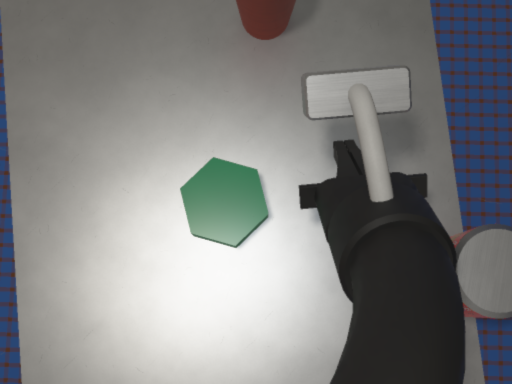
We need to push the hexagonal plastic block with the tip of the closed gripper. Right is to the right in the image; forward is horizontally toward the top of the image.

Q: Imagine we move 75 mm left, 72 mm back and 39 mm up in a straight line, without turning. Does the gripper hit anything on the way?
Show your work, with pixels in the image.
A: Path of the gripper's tip: [343, 148] to [253, 229]
Height above the table: 29 mm to 68 mm
Nothing is in the way.
Answer: No
